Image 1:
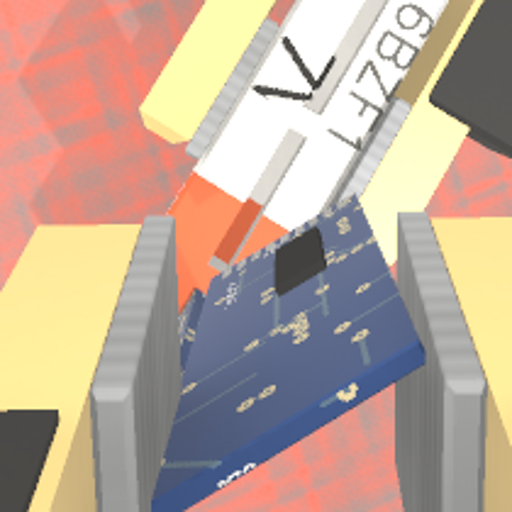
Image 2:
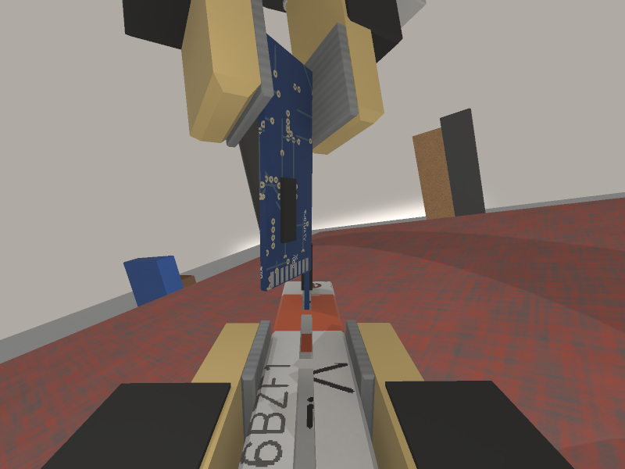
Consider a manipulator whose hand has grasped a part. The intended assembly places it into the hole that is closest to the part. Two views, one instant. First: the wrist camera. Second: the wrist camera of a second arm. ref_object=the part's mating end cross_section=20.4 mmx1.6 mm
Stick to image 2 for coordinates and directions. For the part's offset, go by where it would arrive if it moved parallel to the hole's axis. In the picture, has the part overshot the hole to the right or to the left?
It has overshot to the left.
